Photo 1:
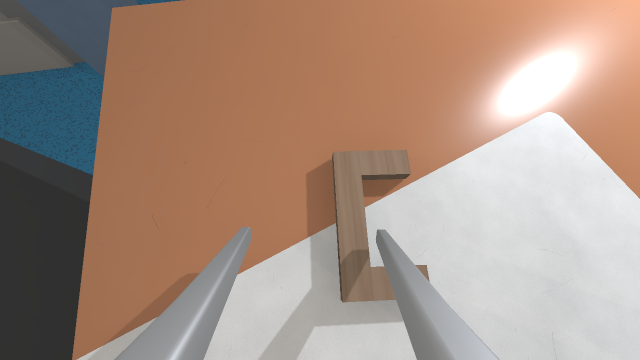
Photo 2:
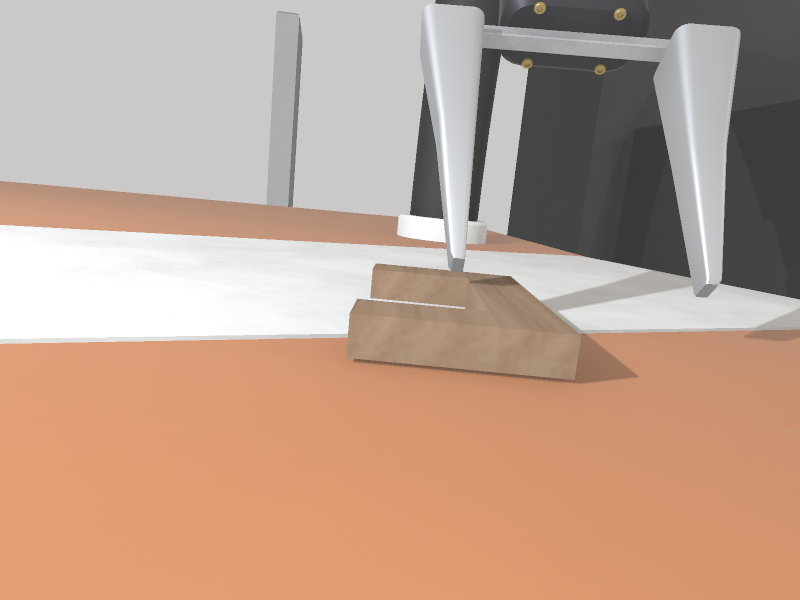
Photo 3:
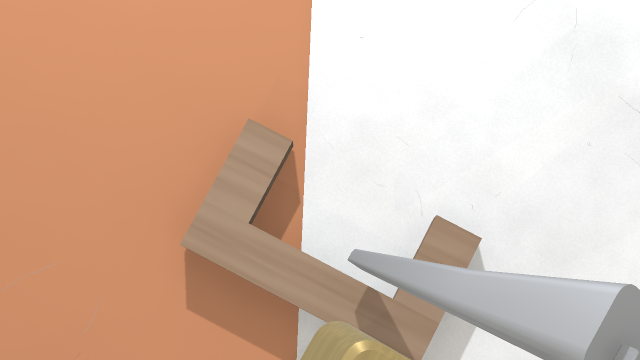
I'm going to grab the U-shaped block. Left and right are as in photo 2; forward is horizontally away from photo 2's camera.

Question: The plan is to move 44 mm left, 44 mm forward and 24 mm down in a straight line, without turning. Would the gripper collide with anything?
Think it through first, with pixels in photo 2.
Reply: Path of the gripper's tip: (580, 277) to (437, 310)
Height above the table: 18 mm to -6 mm
After 19 mm, a finger hits the U-shaped block at (412, 273).
Answer: Yes
